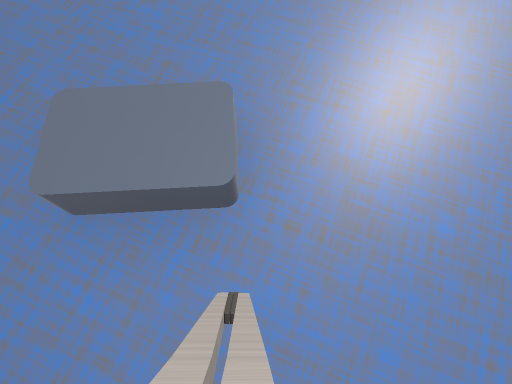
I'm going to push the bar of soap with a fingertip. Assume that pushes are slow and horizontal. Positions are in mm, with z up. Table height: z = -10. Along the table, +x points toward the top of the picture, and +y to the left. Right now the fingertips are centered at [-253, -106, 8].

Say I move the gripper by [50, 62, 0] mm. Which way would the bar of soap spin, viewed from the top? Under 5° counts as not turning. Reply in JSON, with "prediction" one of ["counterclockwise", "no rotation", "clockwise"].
{"prediction": "clockwise"}

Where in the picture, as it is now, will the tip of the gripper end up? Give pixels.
[97, 176]

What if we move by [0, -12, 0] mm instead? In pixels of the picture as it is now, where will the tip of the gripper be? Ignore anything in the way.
[267, 297]

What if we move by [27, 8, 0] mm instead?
[216, 226]

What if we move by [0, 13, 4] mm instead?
[197, 296]
